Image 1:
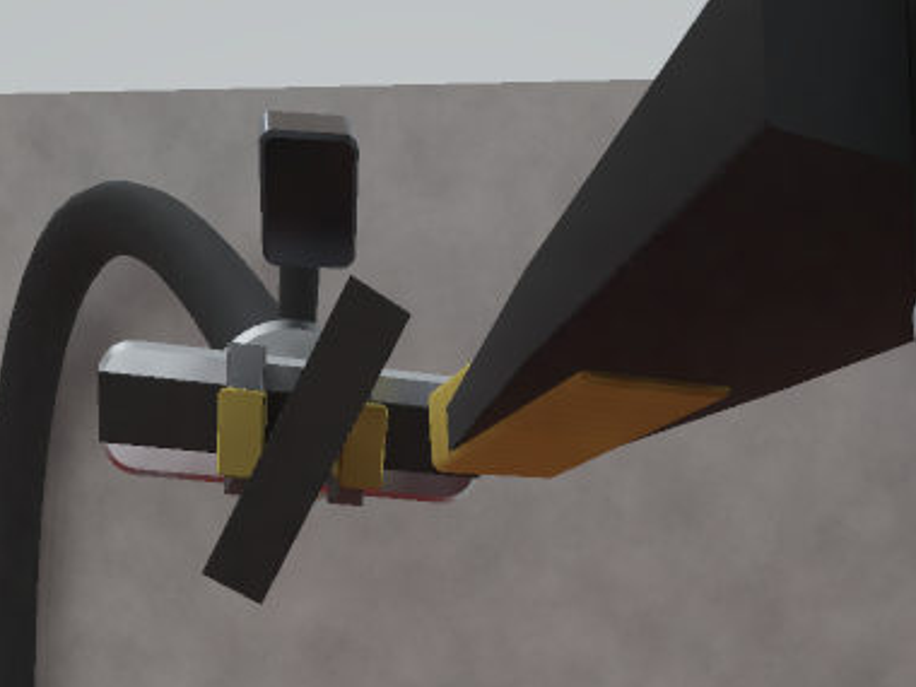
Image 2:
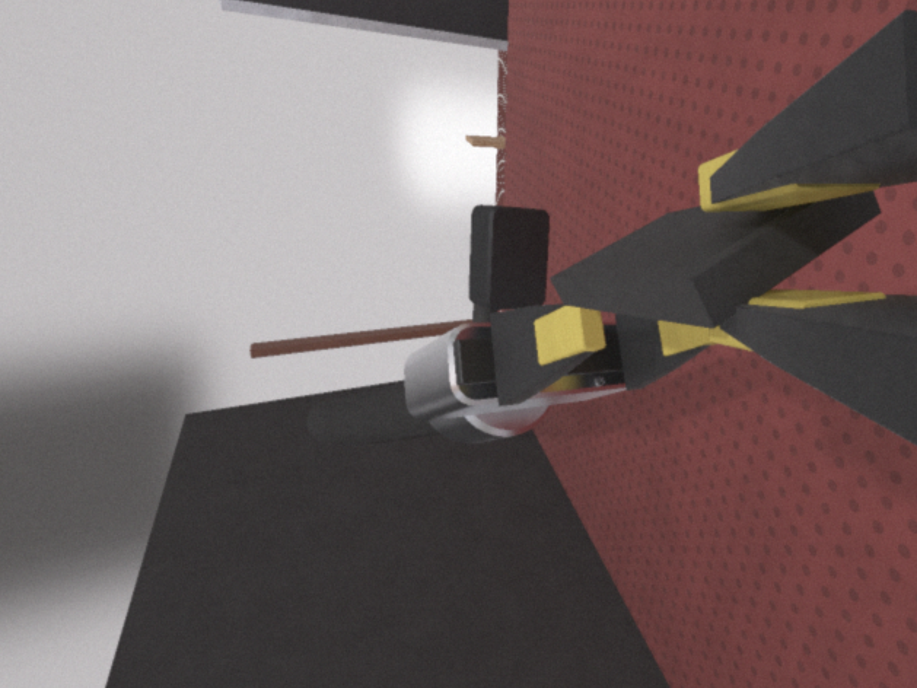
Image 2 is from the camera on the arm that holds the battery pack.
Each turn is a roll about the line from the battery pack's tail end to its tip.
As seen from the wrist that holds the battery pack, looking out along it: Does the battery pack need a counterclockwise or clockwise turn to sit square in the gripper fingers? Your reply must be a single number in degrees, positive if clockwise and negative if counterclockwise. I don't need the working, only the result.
+24

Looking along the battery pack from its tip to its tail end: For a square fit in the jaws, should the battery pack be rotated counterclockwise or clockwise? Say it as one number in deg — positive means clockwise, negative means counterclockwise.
-24

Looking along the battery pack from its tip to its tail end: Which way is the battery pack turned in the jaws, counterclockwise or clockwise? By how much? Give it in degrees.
Clockwise, 24°
